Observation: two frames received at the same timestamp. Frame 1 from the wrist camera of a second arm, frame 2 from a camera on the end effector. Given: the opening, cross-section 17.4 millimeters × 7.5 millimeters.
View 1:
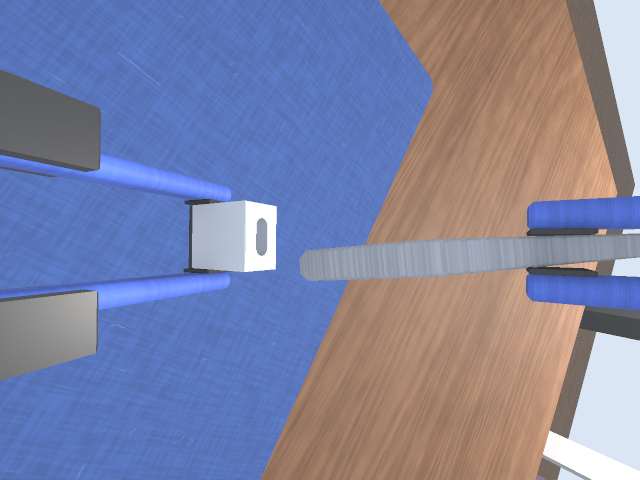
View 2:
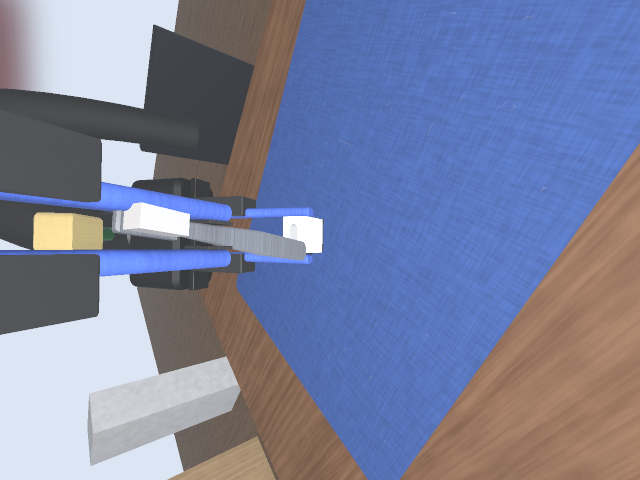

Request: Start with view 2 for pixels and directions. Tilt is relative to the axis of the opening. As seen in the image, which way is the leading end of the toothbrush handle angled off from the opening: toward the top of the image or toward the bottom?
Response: bottom
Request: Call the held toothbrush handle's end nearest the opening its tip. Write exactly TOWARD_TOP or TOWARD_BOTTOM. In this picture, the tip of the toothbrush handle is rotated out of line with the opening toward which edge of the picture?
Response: TOWARD_BOTTOM
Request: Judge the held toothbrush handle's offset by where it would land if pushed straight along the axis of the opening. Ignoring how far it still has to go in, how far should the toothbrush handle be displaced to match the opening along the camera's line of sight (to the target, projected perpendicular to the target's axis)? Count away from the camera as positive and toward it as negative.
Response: +17 mm
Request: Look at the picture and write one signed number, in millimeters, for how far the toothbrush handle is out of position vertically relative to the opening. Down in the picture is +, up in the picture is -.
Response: +13 mm
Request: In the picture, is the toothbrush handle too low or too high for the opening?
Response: It's too low in the picture.
